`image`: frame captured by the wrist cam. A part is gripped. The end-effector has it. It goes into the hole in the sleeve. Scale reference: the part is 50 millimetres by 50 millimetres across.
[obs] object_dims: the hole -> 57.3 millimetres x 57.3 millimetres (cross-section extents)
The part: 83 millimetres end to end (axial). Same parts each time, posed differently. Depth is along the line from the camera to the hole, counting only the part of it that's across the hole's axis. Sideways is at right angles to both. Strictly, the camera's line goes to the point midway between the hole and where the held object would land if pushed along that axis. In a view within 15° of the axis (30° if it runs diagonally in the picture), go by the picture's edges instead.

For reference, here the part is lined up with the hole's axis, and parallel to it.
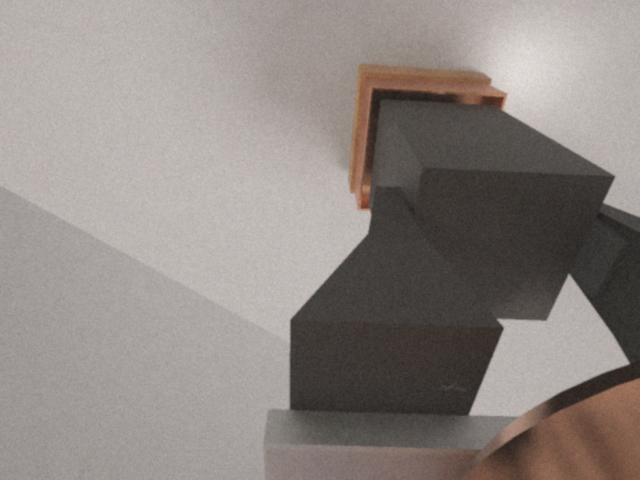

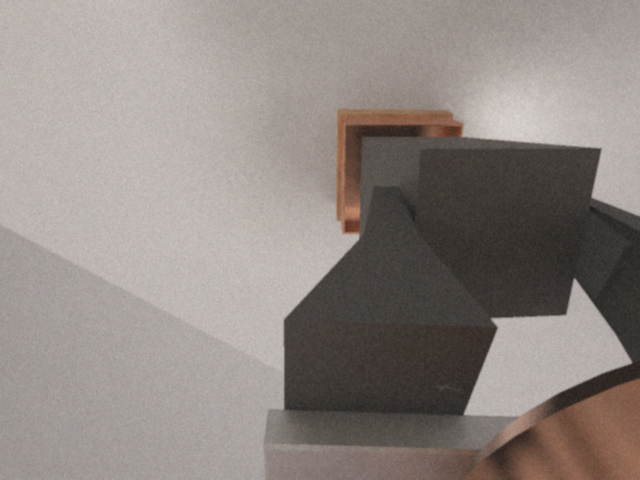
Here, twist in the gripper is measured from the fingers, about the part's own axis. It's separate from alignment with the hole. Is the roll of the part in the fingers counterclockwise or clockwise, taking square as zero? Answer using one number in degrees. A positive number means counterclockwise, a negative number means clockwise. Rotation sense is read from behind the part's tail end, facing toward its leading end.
3
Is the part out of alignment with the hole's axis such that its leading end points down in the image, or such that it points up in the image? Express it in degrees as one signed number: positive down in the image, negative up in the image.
7
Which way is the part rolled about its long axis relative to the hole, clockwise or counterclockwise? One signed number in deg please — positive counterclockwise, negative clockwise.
0
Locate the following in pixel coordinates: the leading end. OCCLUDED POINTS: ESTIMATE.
(411, 190)

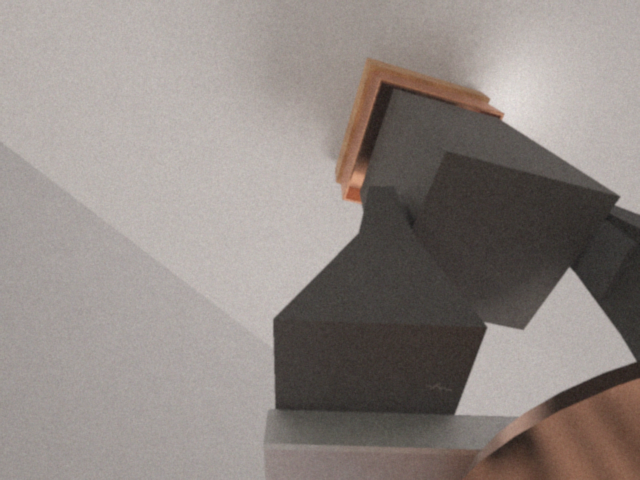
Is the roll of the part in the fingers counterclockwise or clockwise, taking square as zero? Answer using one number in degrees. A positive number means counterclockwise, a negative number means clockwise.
-12
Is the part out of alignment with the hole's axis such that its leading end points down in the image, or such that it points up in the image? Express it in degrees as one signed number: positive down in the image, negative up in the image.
0
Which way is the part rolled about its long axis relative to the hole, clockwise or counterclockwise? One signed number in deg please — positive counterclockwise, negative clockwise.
0
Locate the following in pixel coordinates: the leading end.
(425, 157)

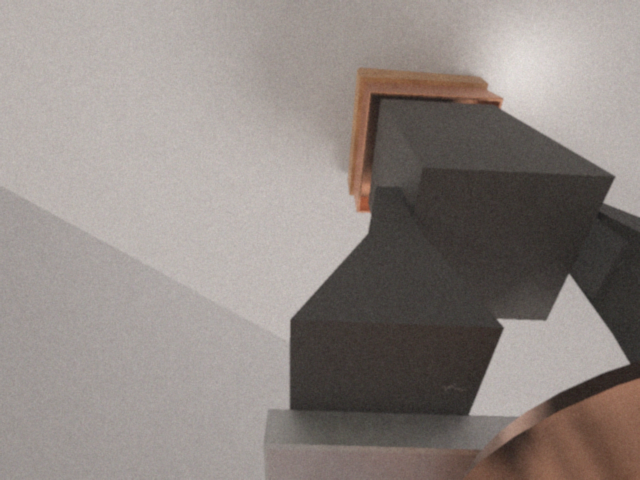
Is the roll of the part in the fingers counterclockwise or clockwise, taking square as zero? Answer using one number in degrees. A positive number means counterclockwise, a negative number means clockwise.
0
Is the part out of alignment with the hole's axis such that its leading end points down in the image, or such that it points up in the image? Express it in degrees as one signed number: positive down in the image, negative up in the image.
0
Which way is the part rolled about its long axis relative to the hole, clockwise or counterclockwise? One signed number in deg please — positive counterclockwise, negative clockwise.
0
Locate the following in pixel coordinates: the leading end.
(426, 157)

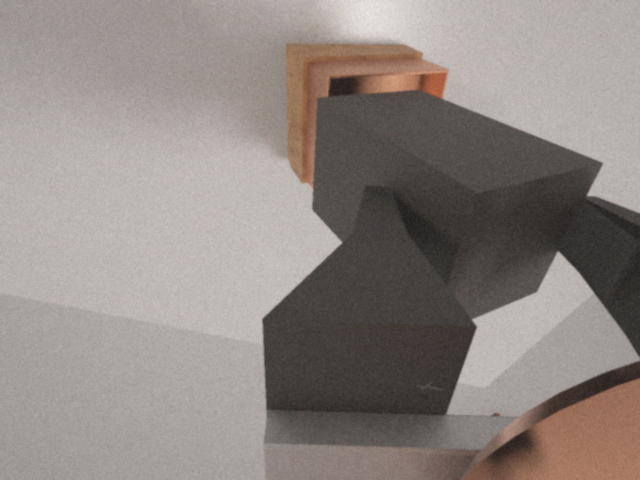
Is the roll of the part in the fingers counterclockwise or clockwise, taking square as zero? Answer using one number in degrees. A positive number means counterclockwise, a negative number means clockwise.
-1
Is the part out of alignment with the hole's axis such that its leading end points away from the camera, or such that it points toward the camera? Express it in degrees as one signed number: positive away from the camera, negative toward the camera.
-5
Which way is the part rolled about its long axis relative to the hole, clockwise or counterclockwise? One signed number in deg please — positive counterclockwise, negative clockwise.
-1
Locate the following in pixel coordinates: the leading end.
(364, 151)

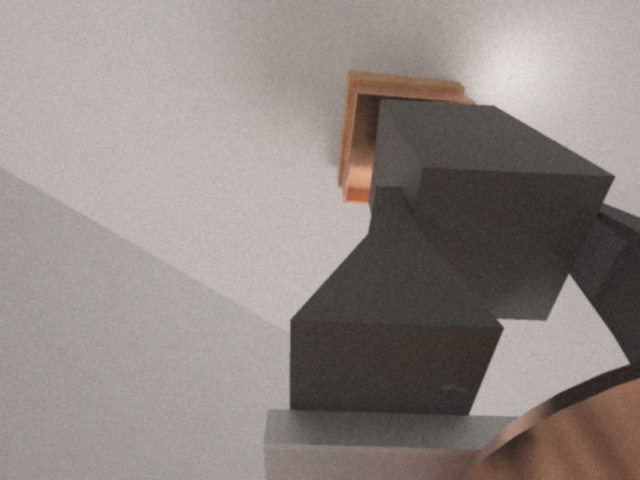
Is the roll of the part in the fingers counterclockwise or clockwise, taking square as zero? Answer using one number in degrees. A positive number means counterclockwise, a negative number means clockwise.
0
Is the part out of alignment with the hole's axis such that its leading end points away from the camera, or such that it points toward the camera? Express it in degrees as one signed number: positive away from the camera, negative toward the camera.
0
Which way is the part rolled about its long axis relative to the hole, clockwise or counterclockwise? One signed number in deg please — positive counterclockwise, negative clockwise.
2
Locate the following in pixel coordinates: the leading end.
(426, 157)

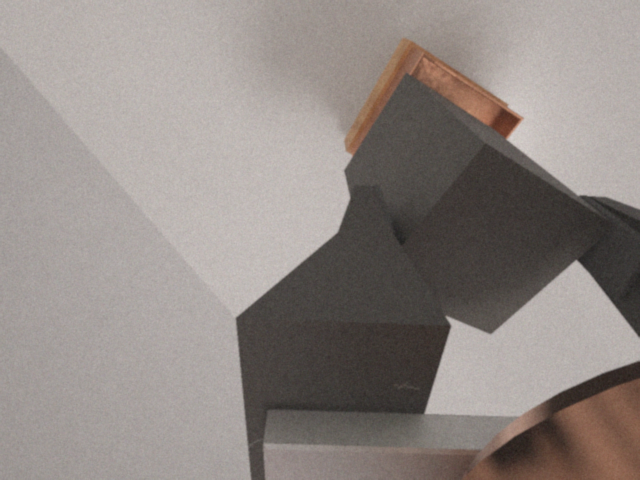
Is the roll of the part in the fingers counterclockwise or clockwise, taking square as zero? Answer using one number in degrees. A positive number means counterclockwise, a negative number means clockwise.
-27
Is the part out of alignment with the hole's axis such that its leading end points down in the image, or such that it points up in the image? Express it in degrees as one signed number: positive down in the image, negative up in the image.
-3
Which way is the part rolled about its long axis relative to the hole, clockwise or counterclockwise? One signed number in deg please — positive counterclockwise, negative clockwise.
-1
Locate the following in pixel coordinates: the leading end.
(417, 150)

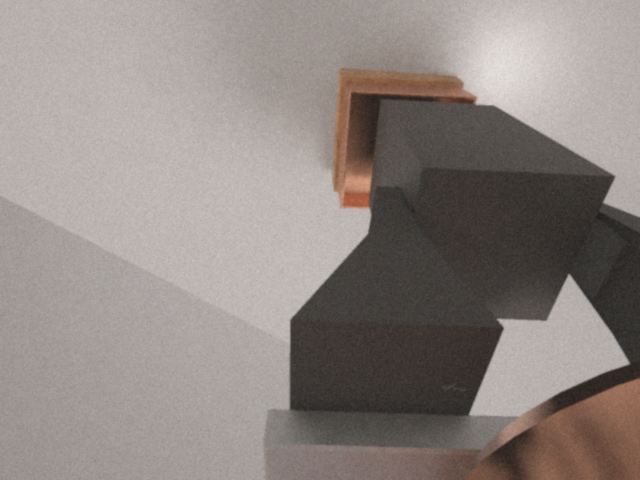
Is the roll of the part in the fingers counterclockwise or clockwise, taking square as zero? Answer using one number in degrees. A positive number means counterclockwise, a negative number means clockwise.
0
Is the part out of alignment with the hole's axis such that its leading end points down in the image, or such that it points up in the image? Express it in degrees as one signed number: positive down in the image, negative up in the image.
0
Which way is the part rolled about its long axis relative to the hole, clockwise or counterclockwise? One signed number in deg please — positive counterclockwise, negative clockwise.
0
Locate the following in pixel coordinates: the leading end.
(426, 157)
